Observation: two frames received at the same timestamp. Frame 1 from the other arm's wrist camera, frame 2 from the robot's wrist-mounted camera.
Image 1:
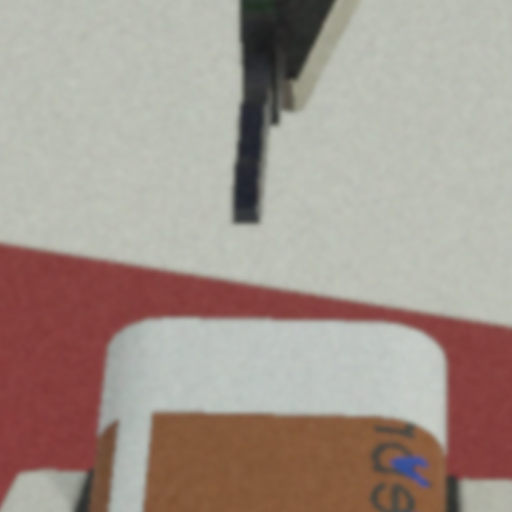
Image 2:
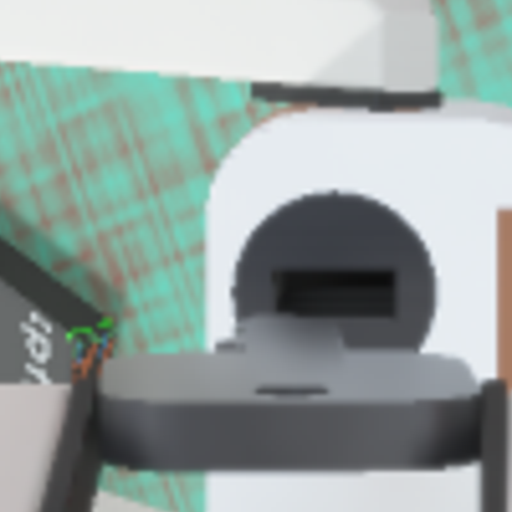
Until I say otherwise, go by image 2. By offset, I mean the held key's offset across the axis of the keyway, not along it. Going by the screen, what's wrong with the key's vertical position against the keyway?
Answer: It's low
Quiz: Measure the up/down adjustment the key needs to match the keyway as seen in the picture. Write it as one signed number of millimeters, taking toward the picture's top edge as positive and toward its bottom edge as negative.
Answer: +1 mm
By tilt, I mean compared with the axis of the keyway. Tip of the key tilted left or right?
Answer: Left
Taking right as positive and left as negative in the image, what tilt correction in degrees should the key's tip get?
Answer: 4°
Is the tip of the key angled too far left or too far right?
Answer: Too far left
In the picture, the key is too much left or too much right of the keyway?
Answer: Too much left
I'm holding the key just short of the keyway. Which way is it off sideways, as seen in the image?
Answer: Left.
